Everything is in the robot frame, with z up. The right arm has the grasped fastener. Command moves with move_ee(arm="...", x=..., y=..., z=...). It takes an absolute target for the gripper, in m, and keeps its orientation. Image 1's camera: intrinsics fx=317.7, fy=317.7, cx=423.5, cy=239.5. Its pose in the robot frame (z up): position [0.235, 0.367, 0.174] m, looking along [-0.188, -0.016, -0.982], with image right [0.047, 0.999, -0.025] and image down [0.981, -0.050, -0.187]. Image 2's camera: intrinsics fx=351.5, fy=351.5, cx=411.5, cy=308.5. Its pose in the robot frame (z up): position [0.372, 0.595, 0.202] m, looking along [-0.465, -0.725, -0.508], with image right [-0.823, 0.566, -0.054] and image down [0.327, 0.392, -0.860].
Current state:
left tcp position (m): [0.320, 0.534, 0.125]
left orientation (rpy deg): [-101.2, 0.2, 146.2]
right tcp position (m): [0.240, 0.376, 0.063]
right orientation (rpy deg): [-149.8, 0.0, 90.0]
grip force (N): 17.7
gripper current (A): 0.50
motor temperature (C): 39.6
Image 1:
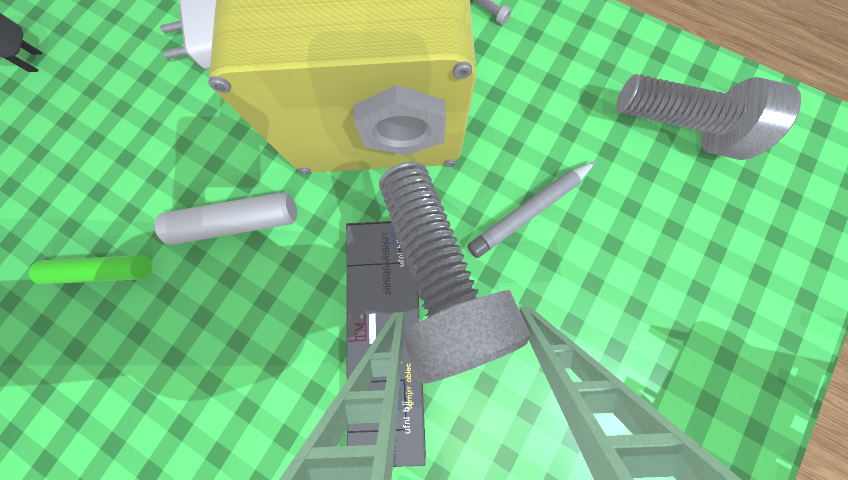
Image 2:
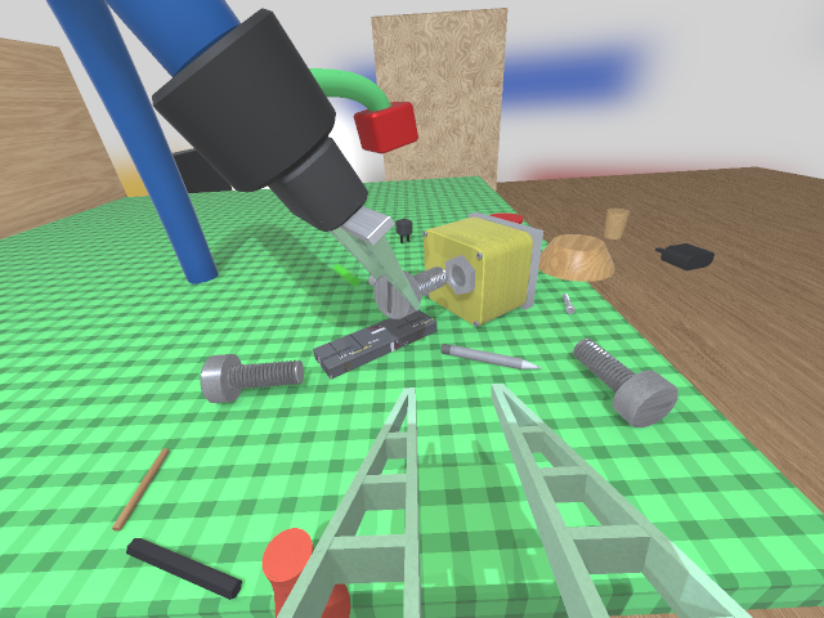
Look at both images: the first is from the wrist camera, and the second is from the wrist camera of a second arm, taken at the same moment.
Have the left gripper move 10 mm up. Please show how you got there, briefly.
Now at [0.320, 0.534, 0.125]
Move by [0.000, 0.000, 0.010]
x: 0.320 + 0.000 = 0.320
y: 0.534 + 0.000 = 0.534
z: 0.125 + 0.010 = 0.135
Answer: move_ee(arm="left", x=0.320, y=0.534, z=0.135)
